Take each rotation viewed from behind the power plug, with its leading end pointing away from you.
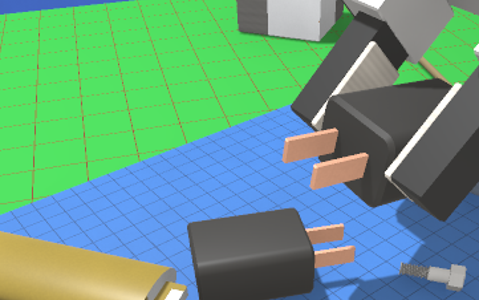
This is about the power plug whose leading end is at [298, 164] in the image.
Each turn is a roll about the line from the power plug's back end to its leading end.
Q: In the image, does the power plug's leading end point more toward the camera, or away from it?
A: toward
